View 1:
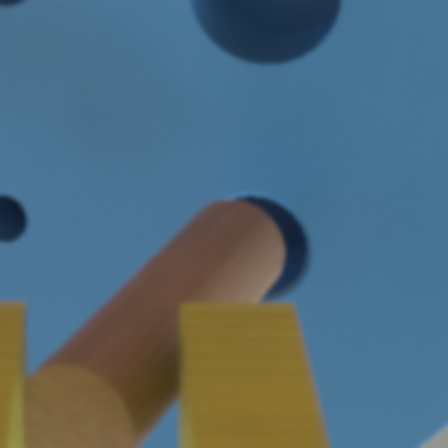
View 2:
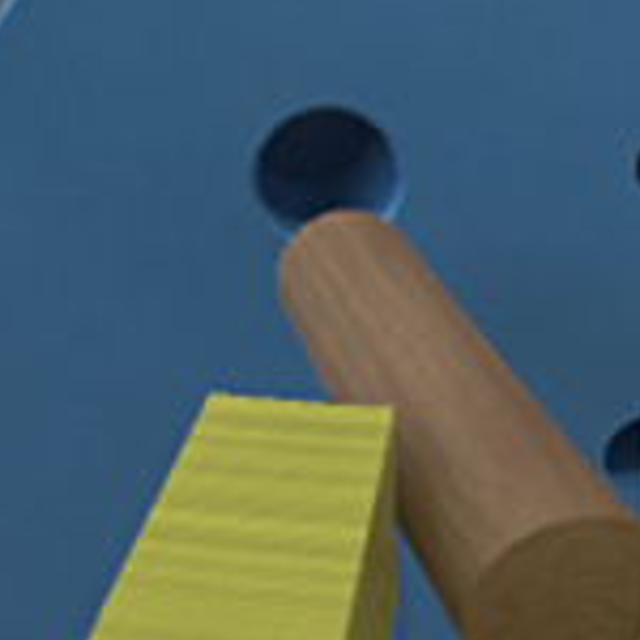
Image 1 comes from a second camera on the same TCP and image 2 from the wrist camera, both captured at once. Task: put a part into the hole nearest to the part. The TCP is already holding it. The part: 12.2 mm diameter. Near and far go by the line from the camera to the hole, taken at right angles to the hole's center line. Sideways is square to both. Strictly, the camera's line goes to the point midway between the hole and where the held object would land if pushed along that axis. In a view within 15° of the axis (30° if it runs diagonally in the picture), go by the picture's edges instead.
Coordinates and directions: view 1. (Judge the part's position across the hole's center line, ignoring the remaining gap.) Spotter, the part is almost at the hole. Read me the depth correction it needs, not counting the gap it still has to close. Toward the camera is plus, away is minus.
-4 mm

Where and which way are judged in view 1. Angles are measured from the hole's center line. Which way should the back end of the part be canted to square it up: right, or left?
It should be canted right.

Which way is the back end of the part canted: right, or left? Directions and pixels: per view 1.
It's canted left.

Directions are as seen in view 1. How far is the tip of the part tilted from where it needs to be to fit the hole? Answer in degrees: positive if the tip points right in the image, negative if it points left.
+6.3°
